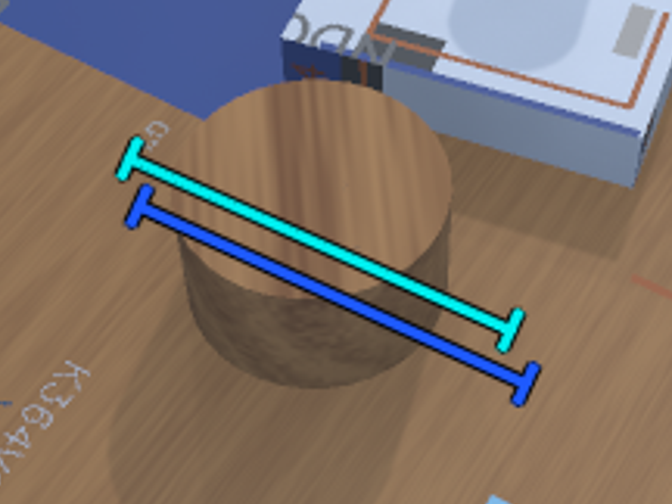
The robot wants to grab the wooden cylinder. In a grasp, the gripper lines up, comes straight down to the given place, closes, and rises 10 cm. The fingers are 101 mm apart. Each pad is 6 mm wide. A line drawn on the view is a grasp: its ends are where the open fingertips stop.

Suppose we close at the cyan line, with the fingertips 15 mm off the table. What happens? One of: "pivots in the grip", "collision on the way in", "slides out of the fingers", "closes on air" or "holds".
holds
